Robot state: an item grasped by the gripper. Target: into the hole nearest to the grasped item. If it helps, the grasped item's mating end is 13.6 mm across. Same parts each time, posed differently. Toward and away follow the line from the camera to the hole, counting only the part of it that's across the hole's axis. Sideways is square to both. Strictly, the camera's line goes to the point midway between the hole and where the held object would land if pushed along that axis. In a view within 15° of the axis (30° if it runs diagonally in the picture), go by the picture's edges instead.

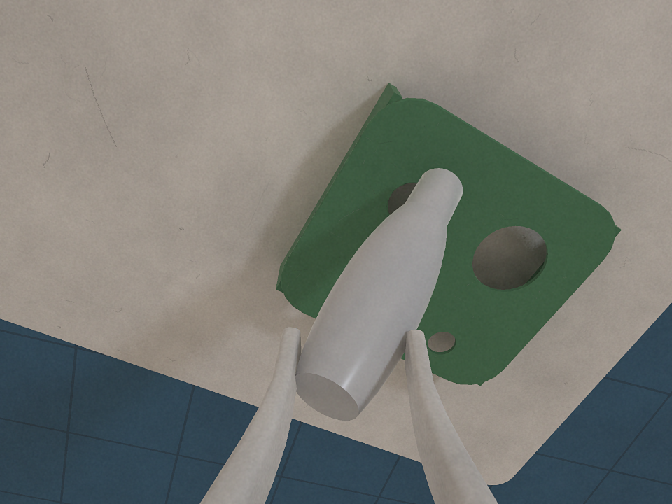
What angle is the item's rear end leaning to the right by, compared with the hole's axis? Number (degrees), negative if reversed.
-30.6
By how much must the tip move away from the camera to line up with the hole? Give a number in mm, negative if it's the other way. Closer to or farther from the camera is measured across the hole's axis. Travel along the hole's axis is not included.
5.7
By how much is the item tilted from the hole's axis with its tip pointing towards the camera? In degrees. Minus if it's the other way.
3.1
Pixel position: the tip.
x=441, y=186
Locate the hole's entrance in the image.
x=411, y=205
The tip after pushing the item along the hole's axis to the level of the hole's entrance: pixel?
x=436, y=176
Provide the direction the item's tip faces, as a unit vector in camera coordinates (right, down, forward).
[0.43, -0.63, 0.65]

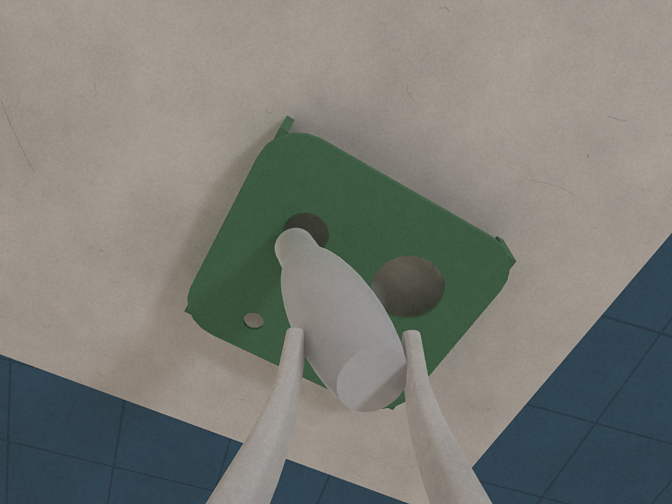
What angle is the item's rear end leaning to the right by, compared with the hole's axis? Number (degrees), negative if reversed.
16.1
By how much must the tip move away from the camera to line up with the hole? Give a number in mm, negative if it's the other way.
-3.7
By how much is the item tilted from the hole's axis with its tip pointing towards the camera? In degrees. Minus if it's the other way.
-9.6
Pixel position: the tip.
x=294, y=246
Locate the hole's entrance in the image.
x=305, y=234
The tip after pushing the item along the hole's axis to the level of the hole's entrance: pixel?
x=295, y=242
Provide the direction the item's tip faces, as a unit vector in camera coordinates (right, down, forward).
[-0.27, -0.34, 0.90]

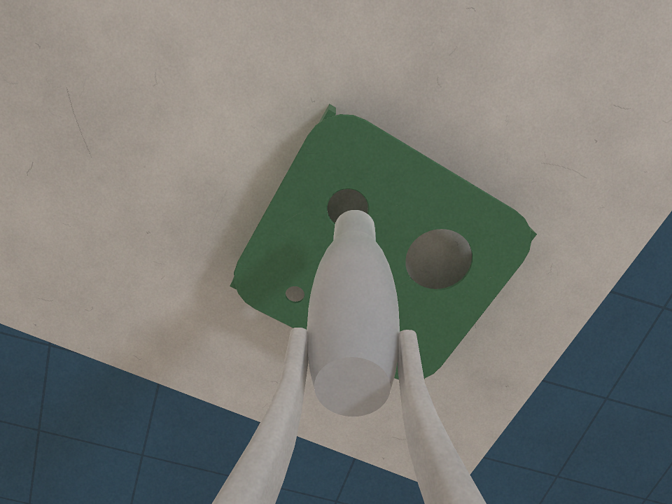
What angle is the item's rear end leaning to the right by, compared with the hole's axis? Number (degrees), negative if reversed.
-2.4
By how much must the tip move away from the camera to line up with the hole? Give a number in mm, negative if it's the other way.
-0.3
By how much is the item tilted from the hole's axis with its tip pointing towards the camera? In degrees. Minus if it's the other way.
3.9
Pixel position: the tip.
x=354, y=227
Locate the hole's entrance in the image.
x=347, y=209
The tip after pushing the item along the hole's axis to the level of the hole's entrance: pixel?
x=353, y=209
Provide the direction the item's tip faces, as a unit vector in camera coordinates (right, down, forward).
[0.04, -0.44, 0.90]

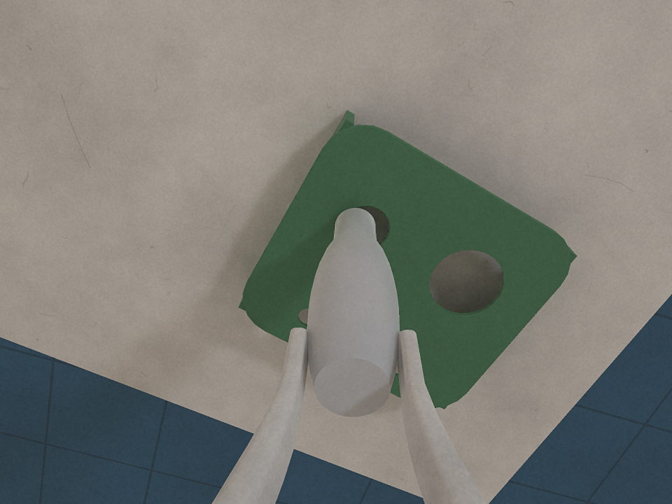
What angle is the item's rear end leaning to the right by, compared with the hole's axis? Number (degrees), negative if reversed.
-0.2
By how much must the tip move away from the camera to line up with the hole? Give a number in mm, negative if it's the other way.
1.4
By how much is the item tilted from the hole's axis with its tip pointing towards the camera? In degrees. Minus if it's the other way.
2.3
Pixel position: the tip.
x=355, y=225
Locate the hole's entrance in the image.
x=366, y=228
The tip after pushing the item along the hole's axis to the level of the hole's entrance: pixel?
x=355, y=224
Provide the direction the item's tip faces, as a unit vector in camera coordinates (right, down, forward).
[0.04, -0.45, 0.89]

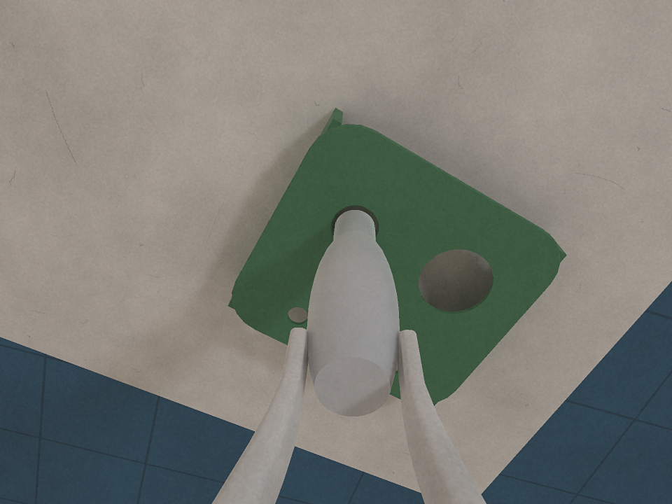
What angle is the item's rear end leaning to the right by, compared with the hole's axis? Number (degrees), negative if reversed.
0.0
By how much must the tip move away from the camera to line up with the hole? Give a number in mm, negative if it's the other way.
0.0
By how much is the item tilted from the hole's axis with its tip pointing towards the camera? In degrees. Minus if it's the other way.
0.0
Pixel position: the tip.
x=354, y=227
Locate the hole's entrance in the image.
x=354, y=227
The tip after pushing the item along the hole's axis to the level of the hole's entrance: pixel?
x=354, y=227
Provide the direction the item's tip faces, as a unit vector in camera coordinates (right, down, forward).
[0.04, -0.44, 0.90]

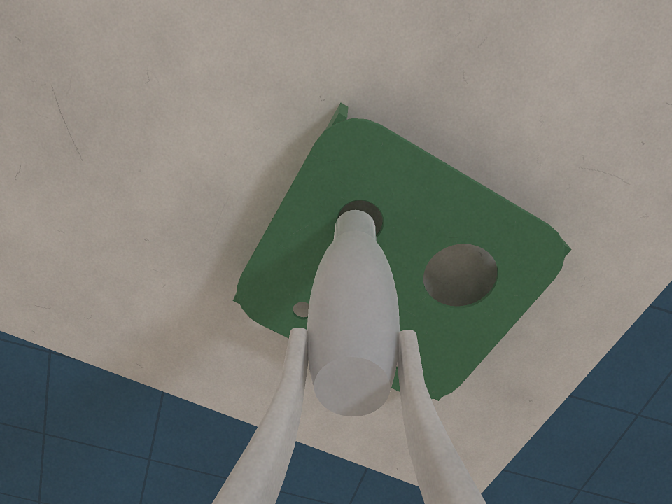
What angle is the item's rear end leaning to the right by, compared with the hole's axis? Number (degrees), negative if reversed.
-0.1
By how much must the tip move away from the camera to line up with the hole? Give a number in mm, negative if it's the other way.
-1.5
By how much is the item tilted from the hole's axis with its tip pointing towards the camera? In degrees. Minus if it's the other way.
0.0
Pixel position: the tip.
x=355, y=227
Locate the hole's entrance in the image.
x=360, y=222
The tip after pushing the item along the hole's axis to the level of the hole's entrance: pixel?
x=355, y=226
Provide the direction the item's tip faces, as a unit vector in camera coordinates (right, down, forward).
[0.04, -0.44, 0.90]
